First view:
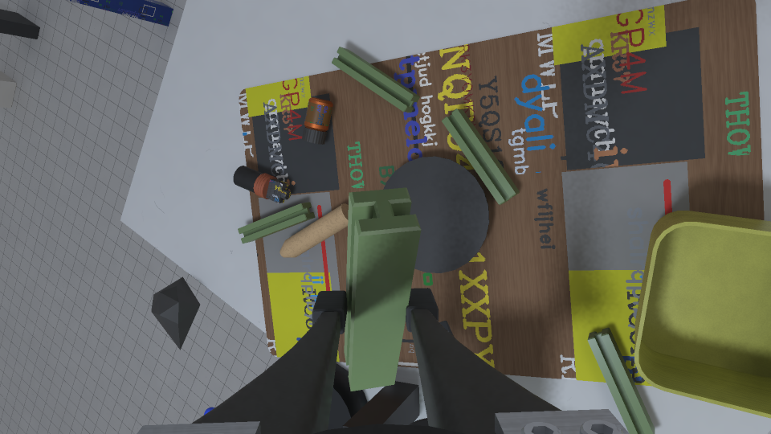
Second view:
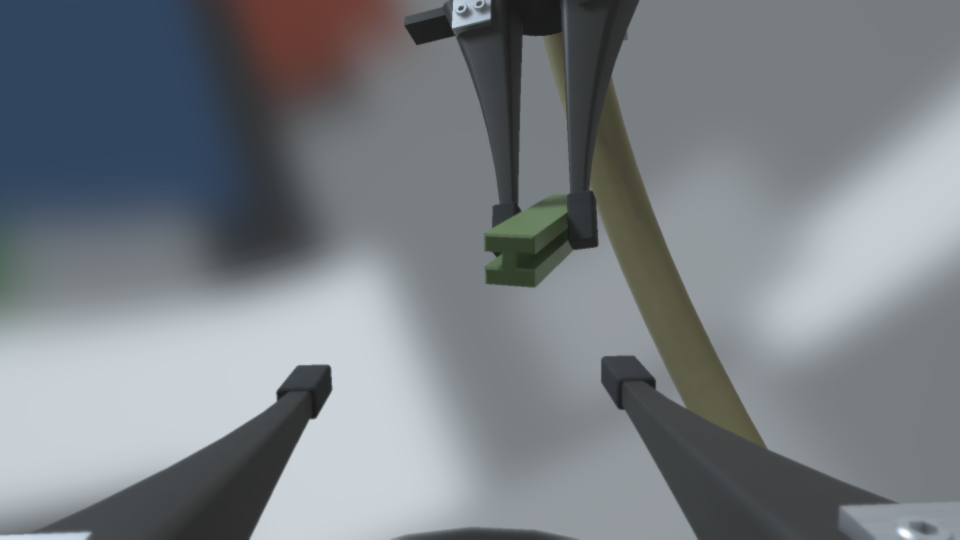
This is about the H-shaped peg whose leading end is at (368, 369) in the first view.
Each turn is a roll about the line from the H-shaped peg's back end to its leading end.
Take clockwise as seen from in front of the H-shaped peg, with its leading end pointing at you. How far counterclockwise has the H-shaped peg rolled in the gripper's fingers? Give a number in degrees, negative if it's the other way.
-9
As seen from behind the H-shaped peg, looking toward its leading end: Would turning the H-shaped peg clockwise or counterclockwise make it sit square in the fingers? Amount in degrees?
Clockwise, 9°
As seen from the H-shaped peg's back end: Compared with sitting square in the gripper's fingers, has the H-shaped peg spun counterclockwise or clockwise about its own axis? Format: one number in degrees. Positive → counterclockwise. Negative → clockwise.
9
